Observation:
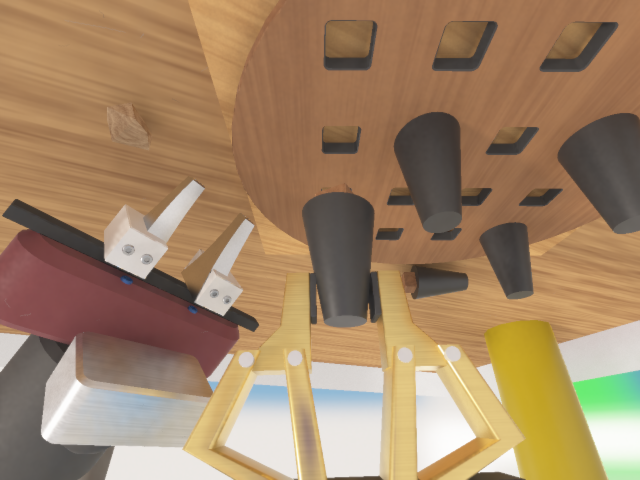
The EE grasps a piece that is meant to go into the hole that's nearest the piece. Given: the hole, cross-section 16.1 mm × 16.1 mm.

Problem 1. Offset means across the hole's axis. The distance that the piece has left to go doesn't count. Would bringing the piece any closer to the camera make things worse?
No
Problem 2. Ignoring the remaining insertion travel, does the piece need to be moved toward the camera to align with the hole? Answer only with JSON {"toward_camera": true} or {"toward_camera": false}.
{"toward_camera": true}
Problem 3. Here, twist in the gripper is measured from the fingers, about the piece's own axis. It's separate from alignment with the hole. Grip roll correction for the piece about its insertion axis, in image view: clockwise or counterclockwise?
clockwise
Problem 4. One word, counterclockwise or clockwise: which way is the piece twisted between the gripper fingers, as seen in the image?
counterclockwise
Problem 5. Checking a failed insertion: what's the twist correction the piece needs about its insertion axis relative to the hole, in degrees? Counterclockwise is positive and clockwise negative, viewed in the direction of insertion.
-28°
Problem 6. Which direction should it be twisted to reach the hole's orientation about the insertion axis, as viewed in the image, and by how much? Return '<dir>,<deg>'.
clockwise,28
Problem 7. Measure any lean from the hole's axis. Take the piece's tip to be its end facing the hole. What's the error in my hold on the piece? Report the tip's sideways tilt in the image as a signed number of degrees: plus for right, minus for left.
-2°
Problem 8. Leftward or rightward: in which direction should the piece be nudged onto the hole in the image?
Rightward
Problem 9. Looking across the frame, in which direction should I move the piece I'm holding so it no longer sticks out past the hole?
To the right.
